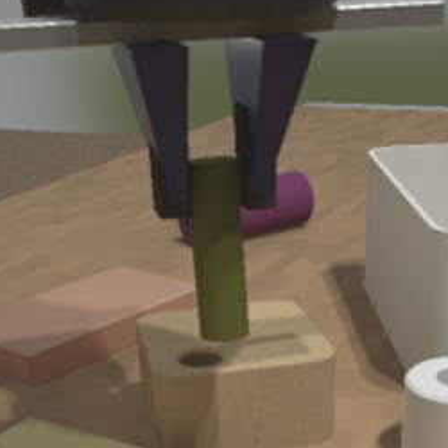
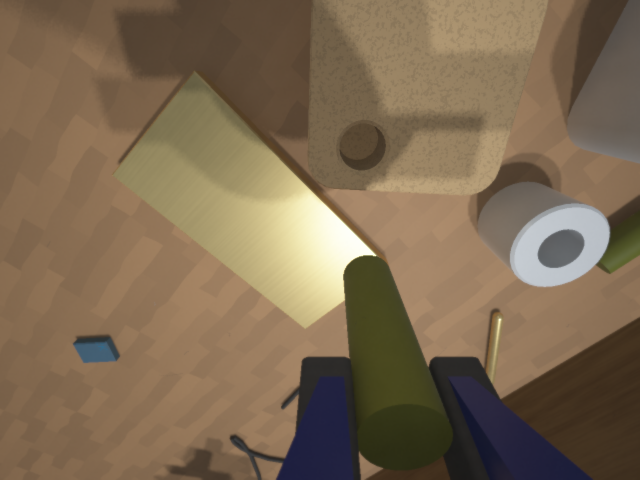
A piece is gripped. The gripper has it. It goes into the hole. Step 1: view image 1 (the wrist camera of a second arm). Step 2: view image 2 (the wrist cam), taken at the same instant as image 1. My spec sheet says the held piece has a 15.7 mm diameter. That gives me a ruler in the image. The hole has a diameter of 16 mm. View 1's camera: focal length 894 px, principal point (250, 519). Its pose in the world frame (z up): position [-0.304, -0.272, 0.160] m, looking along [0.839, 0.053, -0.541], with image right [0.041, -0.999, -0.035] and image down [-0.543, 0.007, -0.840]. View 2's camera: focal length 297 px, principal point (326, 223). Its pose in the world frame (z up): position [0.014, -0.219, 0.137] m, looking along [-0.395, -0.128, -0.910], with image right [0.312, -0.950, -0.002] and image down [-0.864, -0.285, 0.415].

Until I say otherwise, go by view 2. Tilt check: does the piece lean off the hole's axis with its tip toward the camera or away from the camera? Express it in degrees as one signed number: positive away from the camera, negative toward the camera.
4
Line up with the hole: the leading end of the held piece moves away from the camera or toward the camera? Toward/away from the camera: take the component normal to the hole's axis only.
toward
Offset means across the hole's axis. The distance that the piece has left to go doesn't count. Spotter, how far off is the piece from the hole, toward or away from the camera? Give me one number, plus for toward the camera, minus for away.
-36 mm
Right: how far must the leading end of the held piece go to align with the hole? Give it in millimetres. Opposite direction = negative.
11
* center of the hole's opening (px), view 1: (200, 357)
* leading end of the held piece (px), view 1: (224, 334)
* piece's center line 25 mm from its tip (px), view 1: (218, 254)
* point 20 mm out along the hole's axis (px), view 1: (196, 303)
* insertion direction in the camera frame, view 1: [0.03, 0.84, 0.54]
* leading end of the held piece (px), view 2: (366, 276)
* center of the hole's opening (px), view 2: (362, 148)
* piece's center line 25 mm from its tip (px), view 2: (378, 328)
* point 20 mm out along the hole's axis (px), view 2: (370, 161)
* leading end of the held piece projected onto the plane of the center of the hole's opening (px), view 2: (360, 244)
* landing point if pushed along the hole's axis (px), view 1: (228, 398)
